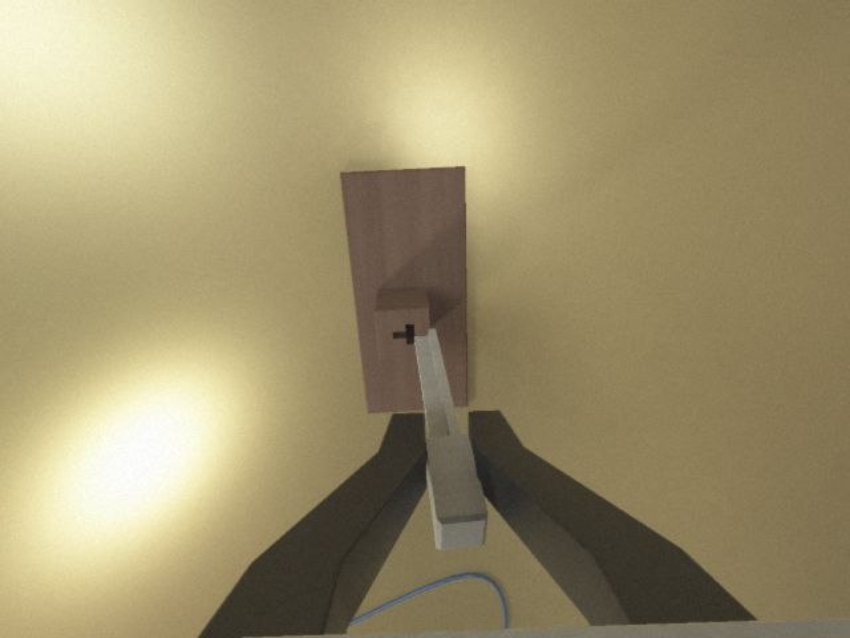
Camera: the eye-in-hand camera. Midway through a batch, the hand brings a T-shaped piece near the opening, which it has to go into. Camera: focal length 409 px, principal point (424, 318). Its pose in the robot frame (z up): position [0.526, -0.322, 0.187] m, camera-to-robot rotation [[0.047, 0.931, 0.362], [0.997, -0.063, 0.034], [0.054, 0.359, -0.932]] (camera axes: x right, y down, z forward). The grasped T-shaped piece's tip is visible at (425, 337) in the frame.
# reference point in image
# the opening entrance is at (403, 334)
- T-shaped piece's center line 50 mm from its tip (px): (442, 432)
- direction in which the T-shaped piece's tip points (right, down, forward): [-0.10, -0.51, 0.86]
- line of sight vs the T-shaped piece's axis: 34°
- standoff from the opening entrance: 5.2 mm
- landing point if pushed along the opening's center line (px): (424, 332)
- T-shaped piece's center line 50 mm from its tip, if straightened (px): (434, 410)

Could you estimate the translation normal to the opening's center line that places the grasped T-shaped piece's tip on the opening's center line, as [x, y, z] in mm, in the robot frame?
[0.5, -8.3, 0.0]

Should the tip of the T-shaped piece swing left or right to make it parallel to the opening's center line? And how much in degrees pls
right, 2°

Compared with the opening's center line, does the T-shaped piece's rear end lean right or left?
right

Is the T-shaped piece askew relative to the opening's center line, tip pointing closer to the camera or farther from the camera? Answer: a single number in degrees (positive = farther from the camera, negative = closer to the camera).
-10

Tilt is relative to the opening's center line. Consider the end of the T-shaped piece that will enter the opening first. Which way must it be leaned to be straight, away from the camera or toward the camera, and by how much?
Away from the camera, 10°

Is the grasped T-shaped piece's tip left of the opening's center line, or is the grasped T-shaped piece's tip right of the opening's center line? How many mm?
right, 8.3 mm

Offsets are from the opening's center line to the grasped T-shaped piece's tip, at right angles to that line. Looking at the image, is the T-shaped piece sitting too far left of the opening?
No

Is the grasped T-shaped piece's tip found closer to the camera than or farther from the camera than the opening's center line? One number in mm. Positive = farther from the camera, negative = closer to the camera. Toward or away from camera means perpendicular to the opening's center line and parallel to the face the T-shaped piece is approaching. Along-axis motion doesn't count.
-0.3

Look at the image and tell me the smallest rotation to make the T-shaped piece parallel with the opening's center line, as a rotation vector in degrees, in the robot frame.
[2, -10, 0]
